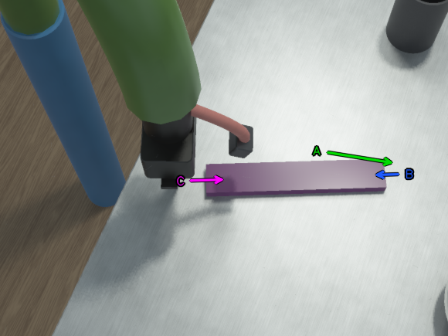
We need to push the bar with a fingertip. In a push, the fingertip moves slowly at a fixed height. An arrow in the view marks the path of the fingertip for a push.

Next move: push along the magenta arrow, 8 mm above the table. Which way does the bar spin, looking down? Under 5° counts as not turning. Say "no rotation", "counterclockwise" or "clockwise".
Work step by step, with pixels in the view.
The push goes from (190, 180) to (221, 179).
In the view, it goes mostly right.
The center of mass is at (295, 177).
The push's line passes through the center of mass.
Pushing right, through the center of mass, slides it with almost no turn.
Answer: no rotation
